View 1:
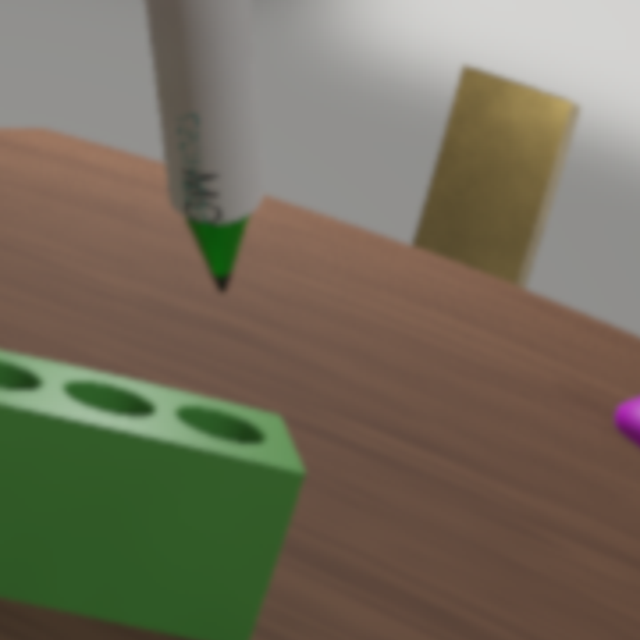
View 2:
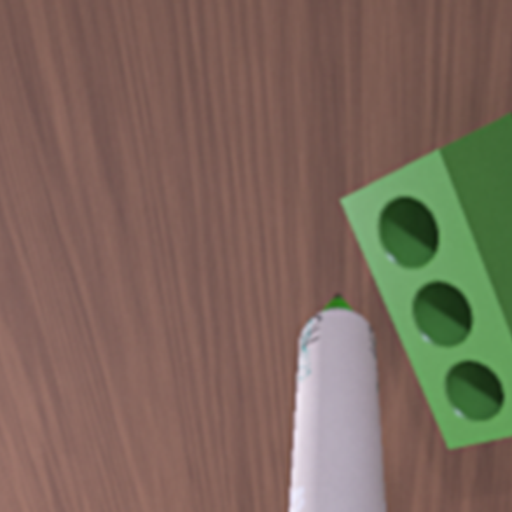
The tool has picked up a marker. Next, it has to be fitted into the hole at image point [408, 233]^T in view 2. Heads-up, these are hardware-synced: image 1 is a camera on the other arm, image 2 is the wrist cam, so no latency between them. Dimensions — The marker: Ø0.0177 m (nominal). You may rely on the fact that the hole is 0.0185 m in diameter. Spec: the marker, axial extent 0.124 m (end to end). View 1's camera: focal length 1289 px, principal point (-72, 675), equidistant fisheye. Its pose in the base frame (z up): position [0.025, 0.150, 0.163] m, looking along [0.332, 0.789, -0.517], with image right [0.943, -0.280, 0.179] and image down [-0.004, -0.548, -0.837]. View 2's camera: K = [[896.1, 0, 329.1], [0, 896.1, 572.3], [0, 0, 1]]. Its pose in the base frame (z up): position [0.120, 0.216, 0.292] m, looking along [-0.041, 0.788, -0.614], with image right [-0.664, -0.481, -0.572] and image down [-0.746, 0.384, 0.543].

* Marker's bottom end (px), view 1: (222, 290)
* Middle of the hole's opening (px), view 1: (221, 424)
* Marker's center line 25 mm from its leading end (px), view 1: (215, 192)
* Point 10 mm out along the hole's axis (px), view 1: (234, 378)
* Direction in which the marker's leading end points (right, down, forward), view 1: [0.21, 0.52, 0.83]
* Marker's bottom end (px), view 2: (337, 296)
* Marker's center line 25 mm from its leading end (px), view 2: (337, 344)
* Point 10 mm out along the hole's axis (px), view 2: (388, 245)
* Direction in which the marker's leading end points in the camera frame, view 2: [0.01, -0.68, 0.73]
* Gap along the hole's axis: 25 mm
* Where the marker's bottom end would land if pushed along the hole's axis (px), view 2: (389, 264)
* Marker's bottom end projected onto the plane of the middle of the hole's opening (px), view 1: (191, 403)
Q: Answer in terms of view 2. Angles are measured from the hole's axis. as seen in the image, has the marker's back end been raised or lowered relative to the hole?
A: it's been lowered.
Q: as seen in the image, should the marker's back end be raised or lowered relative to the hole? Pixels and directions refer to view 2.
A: it should be raised.
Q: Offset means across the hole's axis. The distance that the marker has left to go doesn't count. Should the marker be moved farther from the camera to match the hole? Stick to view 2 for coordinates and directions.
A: No
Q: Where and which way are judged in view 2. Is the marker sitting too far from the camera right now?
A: Yes
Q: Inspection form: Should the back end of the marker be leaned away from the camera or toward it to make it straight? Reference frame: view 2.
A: The back end should be leaned 28° away from the camera.
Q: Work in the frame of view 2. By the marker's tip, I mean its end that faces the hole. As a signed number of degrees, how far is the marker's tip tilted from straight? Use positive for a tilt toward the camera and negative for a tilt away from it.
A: -28°
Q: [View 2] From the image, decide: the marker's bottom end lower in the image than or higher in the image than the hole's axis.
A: Lower
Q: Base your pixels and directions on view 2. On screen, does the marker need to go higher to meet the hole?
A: Yes
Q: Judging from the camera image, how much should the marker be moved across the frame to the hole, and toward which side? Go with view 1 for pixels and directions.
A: 7 mm toward the right
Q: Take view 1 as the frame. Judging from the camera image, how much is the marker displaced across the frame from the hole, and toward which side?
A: 7 mm toward the left
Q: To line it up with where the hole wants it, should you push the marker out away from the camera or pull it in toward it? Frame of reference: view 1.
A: Pull in
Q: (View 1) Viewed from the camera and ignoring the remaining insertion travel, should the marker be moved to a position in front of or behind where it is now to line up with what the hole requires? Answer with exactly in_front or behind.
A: in_front
